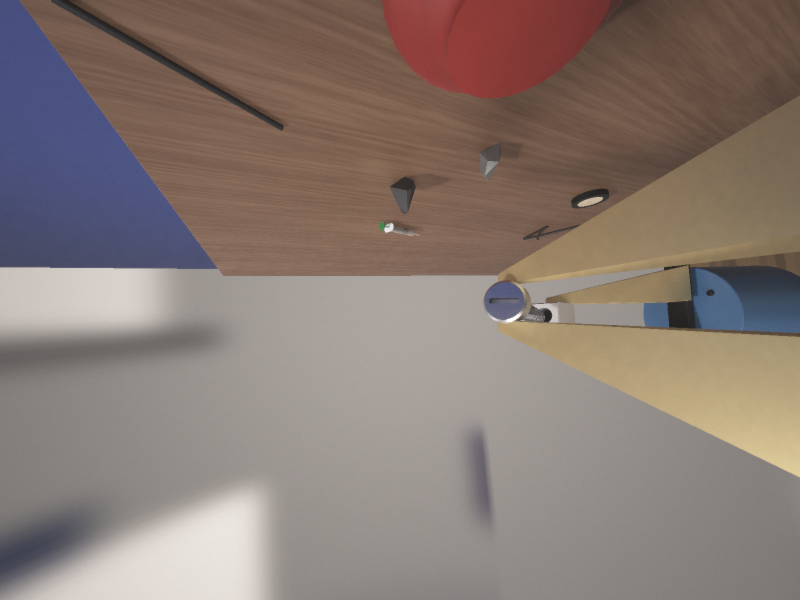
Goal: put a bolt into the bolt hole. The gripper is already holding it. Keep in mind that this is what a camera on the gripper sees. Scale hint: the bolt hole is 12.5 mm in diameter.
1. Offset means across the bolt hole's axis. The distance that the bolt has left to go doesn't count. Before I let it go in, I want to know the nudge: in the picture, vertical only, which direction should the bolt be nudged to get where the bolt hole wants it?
Up

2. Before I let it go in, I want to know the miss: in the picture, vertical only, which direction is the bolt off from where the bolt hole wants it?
Down

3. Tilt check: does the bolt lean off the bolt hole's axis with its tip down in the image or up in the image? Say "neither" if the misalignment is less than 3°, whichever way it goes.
down

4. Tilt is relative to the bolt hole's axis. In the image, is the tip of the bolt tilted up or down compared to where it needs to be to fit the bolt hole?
down

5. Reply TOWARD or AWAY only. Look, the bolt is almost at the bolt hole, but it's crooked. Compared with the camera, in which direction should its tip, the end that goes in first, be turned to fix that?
TOWARD

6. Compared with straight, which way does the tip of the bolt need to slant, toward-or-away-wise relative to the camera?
Toward the camera

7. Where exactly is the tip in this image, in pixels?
(536, 317)

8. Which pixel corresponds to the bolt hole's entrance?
(543, 315)

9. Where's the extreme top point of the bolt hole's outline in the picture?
(543, 307)

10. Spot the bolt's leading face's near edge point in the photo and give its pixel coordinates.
(544, 317)

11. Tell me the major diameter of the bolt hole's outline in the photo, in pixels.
17 px

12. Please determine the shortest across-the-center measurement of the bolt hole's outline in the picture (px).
16 px

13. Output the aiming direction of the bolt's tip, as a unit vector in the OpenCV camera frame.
[0.61, 0.15, 0.78]

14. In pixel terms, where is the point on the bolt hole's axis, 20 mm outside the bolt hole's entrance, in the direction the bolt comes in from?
(534, 315)

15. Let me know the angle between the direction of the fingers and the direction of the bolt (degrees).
56.0°

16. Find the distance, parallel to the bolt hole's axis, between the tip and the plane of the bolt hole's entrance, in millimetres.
Unclear from this far: probably 0 to 22 mm. A closer look would settle it.

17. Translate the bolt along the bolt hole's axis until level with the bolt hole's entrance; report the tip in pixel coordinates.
(541, 317)

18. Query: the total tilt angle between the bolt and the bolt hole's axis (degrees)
8.7°
